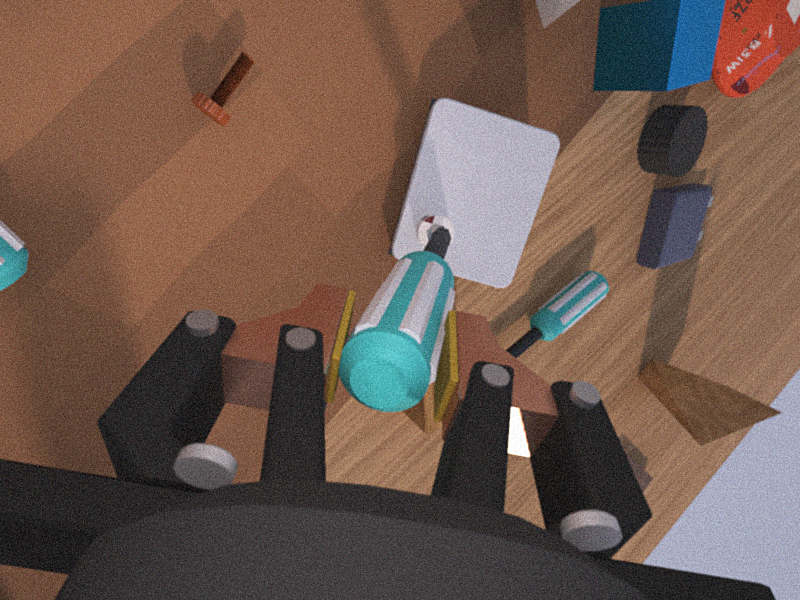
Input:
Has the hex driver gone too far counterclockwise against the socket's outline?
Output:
Yes
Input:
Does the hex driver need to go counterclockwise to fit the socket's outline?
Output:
No
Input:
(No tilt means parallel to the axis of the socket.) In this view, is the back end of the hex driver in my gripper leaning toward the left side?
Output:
Yes
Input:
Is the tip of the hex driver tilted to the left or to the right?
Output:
The tip is tilted to the right.
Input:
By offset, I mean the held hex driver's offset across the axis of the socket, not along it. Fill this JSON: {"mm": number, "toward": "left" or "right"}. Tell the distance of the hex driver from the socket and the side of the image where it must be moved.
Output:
{"mm": 1.6, "toward": "left"}
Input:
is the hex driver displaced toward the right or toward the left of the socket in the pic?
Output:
toward the right
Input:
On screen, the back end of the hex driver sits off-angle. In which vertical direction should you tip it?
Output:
Up
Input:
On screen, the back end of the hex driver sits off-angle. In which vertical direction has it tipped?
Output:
Down
